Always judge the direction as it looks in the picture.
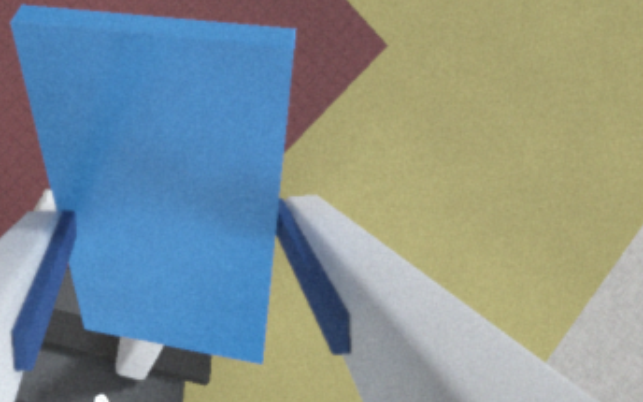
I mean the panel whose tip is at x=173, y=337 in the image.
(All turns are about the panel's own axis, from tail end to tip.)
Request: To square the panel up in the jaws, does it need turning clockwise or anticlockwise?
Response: Anticlockwise
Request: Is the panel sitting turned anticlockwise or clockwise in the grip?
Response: Clockwise
